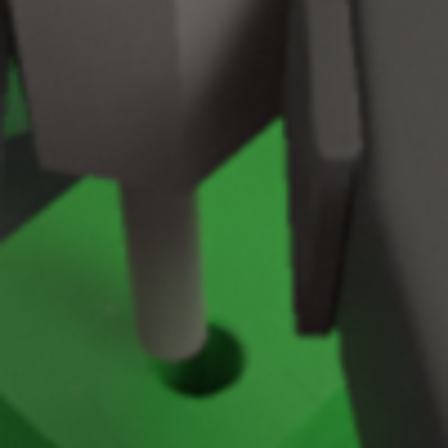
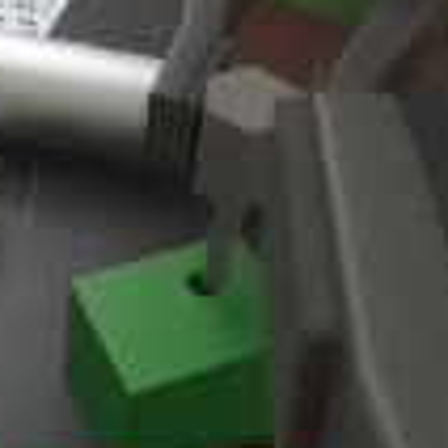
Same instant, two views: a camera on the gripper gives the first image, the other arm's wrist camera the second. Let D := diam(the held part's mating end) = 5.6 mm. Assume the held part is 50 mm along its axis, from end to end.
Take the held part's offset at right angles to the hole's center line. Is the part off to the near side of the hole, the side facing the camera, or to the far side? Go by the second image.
near
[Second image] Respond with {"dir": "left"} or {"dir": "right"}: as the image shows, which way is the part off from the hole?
{"dir": "right"}
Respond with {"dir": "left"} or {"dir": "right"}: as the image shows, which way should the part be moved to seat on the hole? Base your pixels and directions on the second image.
{"dir": "left"}
